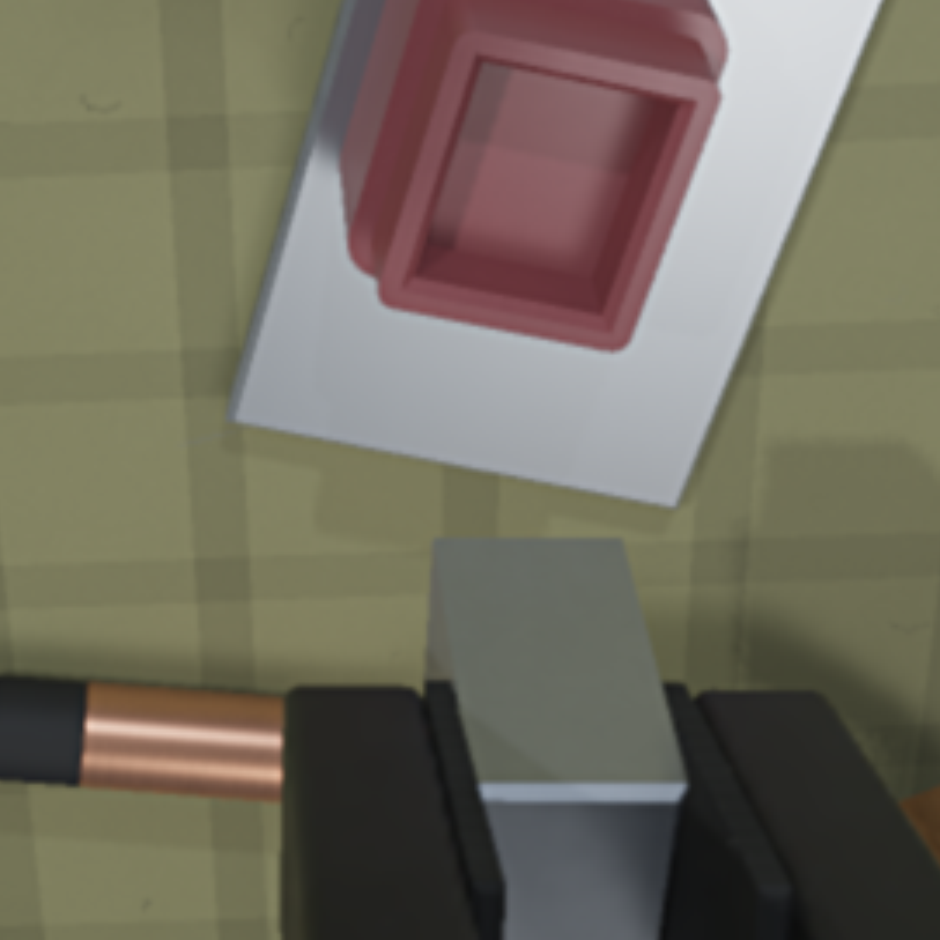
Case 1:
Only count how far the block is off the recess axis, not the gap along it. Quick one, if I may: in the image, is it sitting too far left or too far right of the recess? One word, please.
left

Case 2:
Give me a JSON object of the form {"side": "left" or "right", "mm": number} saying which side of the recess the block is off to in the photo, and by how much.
{"side": "left", "mm": 8}

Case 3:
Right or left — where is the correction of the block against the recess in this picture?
Right

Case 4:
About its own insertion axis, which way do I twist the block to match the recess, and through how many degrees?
Clockwise, through 13 degrees.

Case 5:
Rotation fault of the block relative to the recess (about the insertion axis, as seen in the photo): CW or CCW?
CCW

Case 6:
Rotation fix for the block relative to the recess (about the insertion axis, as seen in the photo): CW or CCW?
CW

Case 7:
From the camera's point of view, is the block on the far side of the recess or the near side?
The far side
